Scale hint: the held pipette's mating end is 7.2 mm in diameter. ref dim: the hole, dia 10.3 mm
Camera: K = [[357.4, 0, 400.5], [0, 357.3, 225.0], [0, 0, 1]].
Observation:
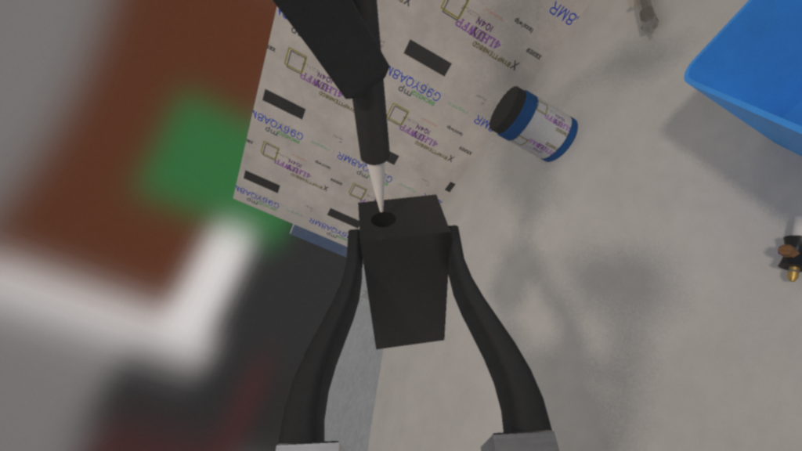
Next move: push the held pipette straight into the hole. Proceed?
Yes. It's lined up and straight, so push it straight in.

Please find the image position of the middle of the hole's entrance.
(383, 219)

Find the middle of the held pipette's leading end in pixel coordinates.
(381, 211)

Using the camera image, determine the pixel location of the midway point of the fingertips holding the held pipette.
(364, 80)

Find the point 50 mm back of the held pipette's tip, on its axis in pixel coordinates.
(366, 80)

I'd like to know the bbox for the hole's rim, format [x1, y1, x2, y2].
[370, 211, 396, 227]

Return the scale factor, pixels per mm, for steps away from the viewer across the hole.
1.5

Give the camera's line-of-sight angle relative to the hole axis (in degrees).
53°

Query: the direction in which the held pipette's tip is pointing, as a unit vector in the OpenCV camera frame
[0.06, 0.80, 0.60]

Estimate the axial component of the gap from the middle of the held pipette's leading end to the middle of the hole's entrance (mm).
4.3 mm

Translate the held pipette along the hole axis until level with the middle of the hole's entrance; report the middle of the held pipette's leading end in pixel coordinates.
(382, 219)

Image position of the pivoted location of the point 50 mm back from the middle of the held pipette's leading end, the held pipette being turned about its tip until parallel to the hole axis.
(369, 81)

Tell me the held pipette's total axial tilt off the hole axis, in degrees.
2°
